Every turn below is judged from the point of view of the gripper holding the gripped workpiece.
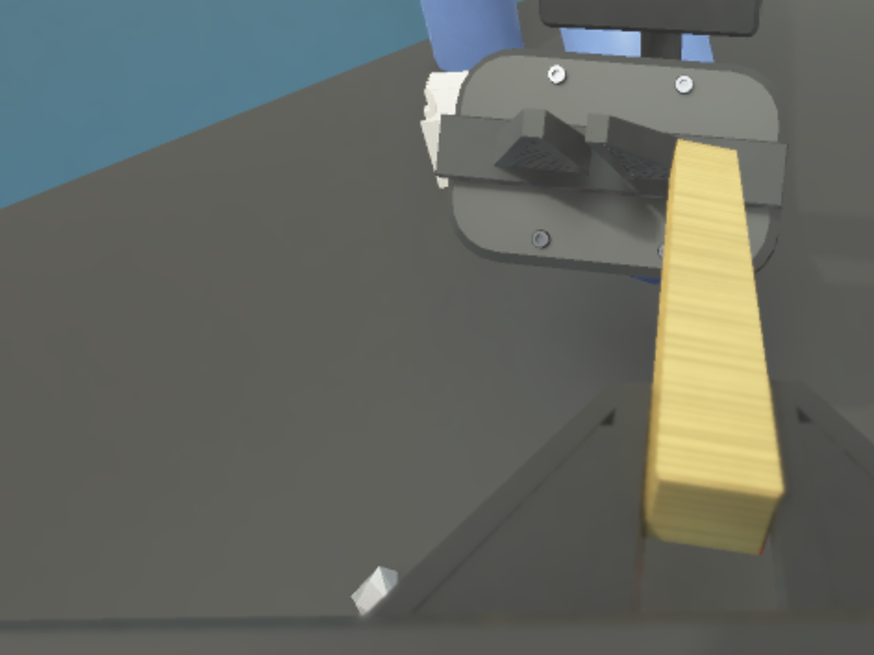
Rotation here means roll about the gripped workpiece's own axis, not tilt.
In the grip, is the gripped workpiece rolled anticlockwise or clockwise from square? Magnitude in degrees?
clockwise, 13°
